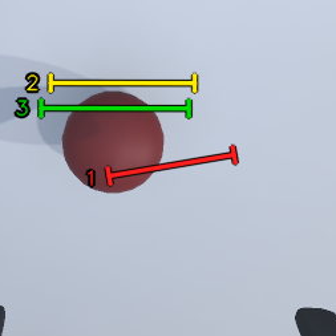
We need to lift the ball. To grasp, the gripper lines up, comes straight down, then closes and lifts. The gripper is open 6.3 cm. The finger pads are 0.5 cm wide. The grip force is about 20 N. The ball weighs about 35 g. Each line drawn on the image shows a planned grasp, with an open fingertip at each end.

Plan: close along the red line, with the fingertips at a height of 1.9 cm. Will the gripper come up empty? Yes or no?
Yes
